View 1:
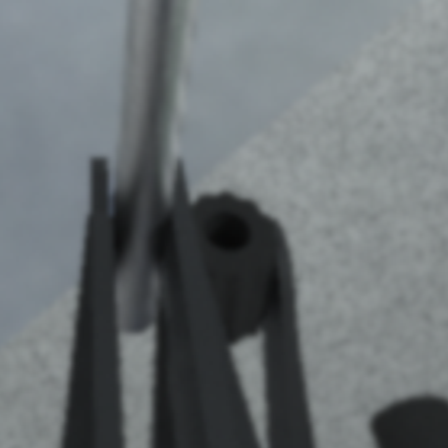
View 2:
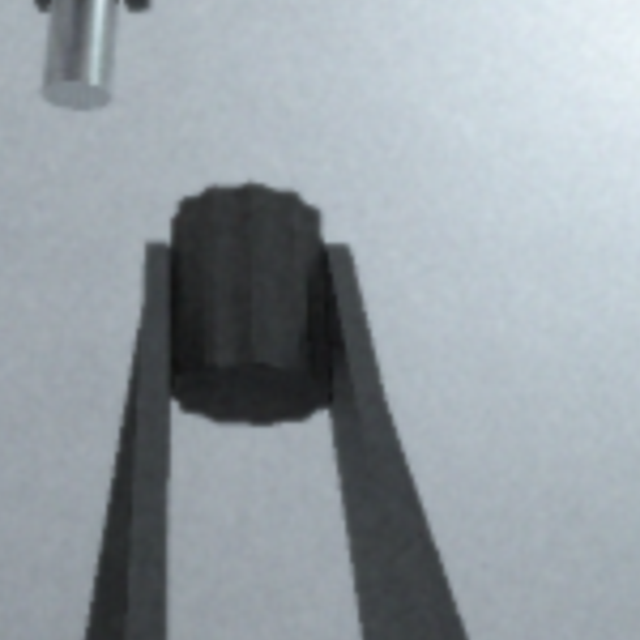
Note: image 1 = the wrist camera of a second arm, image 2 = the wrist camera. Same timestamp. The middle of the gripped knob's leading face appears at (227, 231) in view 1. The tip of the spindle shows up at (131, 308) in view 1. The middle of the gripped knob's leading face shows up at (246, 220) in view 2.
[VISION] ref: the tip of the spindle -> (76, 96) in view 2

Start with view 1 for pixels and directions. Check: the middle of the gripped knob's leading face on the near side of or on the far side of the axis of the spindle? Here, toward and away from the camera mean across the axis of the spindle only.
Far side

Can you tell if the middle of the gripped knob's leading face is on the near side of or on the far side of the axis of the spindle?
Far side

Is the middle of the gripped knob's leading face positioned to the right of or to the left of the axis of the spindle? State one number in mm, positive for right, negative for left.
11.2

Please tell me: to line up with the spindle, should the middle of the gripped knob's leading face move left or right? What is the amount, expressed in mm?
Left, 11.2 mm

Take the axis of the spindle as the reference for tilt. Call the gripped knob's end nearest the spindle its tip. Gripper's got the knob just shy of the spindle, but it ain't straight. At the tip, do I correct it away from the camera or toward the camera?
Toward
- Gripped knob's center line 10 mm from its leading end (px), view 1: (222, 274)
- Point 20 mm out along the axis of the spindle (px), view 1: (124, 372)
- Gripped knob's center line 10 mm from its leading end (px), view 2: (248, 323)
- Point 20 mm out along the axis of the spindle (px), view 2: (57, 325)
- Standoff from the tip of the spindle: 6.4 mm
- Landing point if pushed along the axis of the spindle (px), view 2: (246, 156)
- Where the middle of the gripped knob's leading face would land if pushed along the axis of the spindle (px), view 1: (232, 208)
